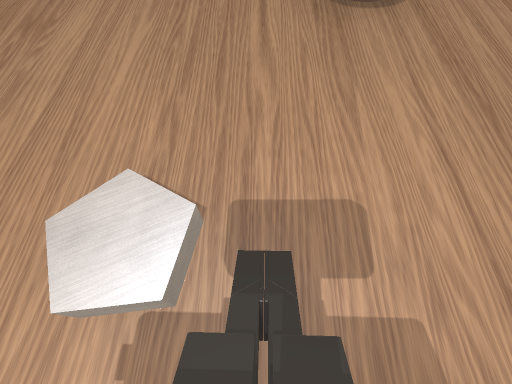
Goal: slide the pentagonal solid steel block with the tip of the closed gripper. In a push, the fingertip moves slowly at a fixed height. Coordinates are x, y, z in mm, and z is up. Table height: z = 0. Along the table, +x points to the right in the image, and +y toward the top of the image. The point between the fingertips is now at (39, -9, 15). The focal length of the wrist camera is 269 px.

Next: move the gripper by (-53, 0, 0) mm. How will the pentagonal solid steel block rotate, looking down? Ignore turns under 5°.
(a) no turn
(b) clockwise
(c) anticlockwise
b
